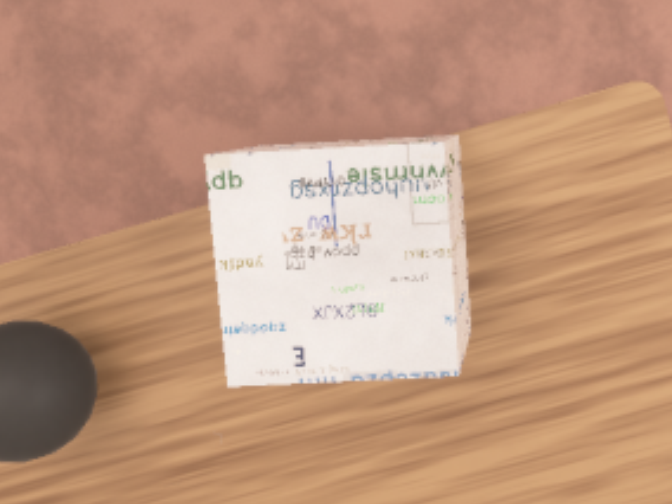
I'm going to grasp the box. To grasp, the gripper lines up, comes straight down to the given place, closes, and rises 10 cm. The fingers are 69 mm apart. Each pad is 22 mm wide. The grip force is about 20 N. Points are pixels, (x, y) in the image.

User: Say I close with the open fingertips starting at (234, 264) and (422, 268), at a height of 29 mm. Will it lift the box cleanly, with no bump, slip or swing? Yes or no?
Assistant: No
